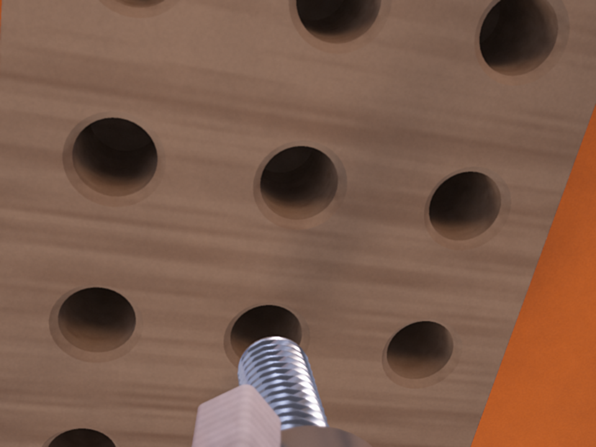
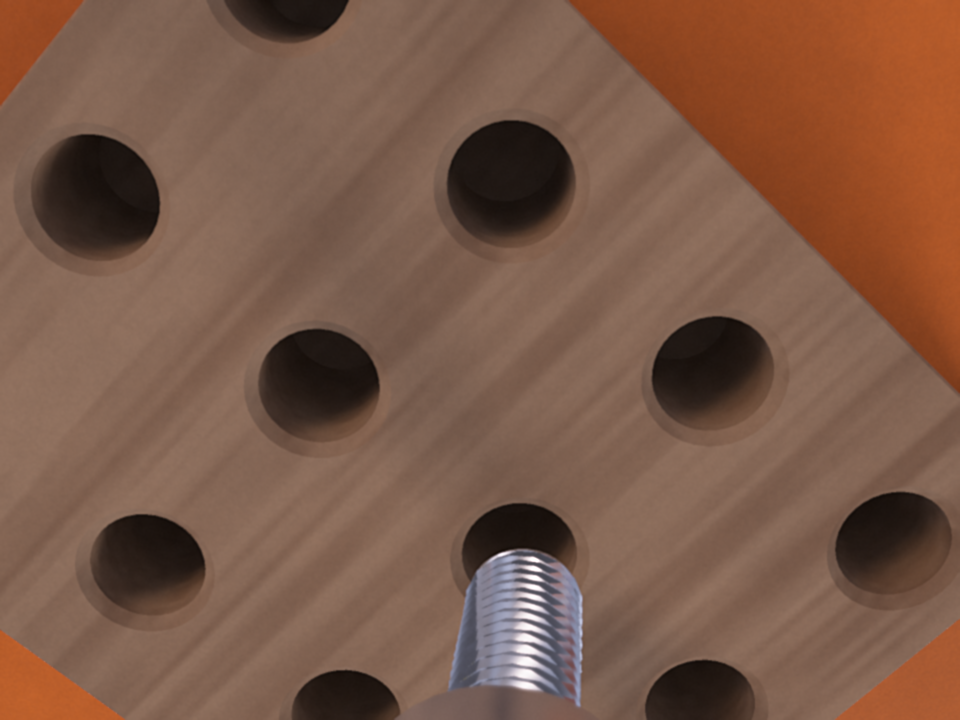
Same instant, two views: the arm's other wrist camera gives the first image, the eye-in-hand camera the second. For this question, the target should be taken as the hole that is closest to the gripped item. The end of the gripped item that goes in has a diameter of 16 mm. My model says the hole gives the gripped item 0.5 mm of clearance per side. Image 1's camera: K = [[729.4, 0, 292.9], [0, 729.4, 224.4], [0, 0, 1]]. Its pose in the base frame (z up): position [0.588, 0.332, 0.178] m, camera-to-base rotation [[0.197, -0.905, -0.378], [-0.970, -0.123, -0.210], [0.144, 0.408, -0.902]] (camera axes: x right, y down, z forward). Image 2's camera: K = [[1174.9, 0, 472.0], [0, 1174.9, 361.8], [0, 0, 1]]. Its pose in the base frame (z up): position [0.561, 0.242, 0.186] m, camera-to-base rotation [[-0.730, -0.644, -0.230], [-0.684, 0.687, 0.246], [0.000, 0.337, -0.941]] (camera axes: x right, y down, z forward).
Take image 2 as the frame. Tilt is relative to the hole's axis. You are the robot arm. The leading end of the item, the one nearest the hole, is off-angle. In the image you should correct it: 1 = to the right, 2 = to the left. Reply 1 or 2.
2

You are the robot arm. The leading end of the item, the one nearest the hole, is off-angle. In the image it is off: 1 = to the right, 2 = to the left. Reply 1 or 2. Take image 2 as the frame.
1

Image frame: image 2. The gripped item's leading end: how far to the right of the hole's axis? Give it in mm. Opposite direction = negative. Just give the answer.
0

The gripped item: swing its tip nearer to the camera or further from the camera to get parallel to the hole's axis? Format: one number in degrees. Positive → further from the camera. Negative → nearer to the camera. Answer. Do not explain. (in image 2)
-3

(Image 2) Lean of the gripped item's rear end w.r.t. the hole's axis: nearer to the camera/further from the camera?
Nearer
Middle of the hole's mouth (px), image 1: [267, 340]
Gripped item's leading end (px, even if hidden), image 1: [272, 366]
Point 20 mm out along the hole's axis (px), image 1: [277, 392]
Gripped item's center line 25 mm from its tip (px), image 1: [287, 432]
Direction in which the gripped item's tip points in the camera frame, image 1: [-0.13, -0.31, 0.94]
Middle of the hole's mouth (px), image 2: [519, 560]
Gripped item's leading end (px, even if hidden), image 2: [524, 598]
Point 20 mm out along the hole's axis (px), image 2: [525, 636]
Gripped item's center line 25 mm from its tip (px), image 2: [513, 701]
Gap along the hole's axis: 10 mm
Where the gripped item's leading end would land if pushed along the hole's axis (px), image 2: [521, 560]
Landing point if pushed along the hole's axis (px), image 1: [267, 340]

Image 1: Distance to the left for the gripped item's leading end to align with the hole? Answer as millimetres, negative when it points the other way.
0

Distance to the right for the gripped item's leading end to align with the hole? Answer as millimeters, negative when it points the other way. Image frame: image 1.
0
